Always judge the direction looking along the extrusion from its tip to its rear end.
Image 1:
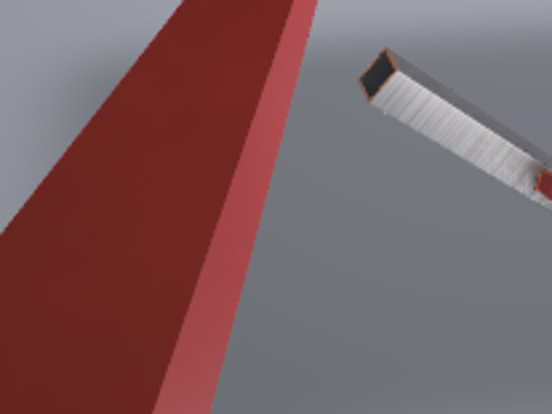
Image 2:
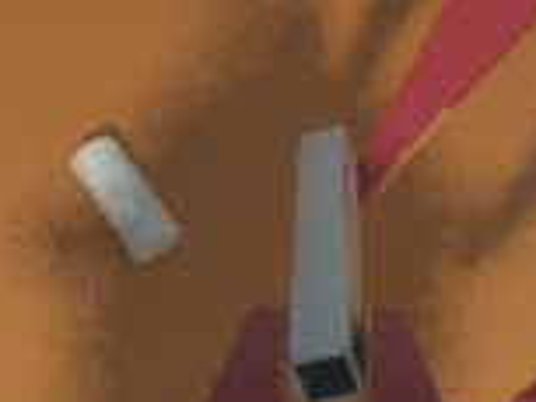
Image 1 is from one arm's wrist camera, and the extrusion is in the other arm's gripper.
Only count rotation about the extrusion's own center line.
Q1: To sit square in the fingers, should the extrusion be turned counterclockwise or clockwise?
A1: Counterclockwise
